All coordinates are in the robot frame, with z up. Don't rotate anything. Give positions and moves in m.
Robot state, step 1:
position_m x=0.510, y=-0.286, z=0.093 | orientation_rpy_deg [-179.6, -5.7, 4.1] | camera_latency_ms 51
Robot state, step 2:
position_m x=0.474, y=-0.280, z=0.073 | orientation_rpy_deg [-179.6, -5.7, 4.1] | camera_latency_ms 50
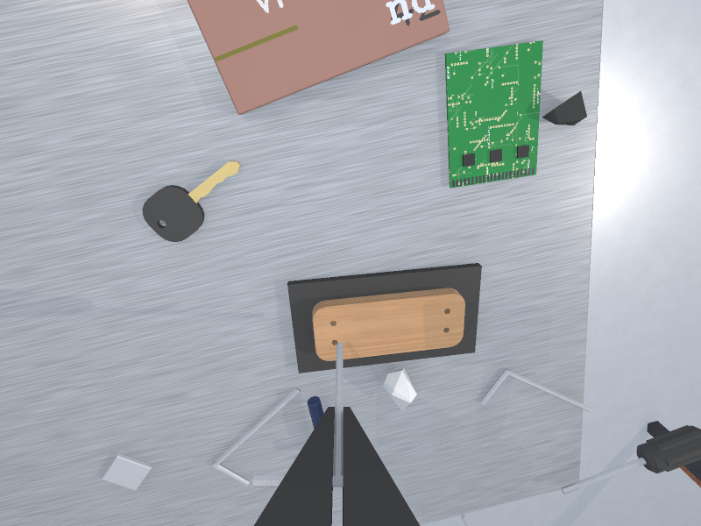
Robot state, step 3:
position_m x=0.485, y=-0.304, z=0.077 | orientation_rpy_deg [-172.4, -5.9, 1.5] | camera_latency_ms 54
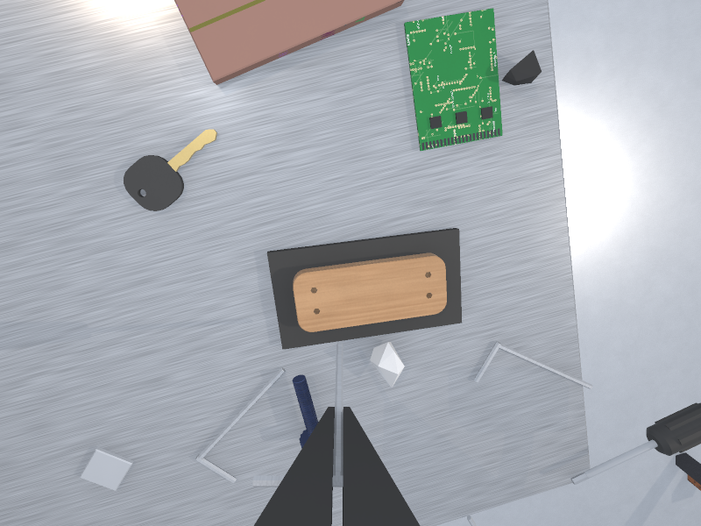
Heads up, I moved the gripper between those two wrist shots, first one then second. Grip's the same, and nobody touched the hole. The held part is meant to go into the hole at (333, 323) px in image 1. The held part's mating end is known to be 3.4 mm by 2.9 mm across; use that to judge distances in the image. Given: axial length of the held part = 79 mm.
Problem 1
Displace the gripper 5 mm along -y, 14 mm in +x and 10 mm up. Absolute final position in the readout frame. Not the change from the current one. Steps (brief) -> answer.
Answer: Now at x=0.485, y=-0.304, z=0.077
Move by x=0.014, y=-0.005, z=0.010
x: 0.485 + 0.014 = 0.499
y: -0.304 - 0.005 = -0.309
z: 0.077 + 0.010 = 0.087
Answer: x=0.499, y=-0.309, z=0.087
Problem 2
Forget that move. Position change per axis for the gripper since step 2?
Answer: x=0.011, y=-0.024, z=0.004
